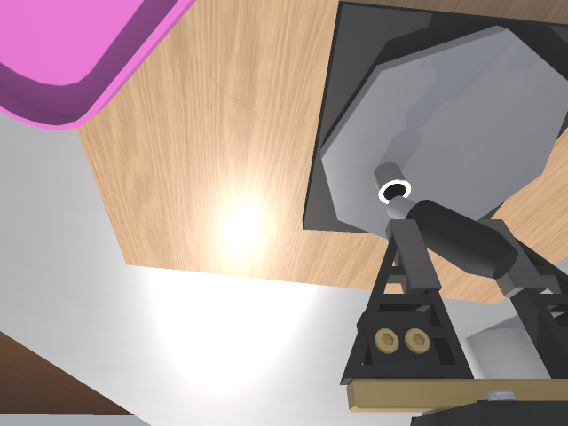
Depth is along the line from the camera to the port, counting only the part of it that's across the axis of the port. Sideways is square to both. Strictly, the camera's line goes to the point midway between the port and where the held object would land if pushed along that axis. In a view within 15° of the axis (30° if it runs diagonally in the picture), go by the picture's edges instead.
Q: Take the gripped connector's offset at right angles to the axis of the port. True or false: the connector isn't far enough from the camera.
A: True
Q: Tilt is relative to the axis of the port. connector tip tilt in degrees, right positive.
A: -29
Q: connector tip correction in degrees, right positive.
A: 29
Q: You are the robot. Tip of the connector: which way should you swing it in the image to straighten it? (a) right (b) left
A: a
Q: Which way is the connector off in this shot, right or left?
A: It's off to the left.
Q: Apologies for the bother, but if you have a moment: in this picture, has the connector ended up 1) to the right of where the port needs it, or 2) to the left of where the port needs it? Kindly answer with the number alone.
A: 2
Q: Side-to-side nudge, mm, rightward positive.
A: 3 mm
